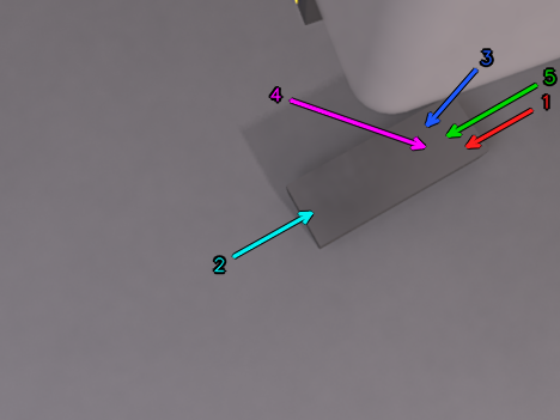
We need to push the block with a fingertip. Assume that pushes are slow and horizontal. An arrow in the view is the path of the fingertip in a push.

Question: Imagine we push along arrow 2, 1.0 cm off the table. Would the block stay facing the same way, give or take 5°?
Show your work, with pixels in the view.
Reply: The push goes from (234, 256) to (310, 213).
In the view, it goes mostly right.
The center of mass is at (385, 171).
The push's line passes through the center of mass.
Pushing right, through the center of mass, slides it with almost no turn.
Answer: Yes
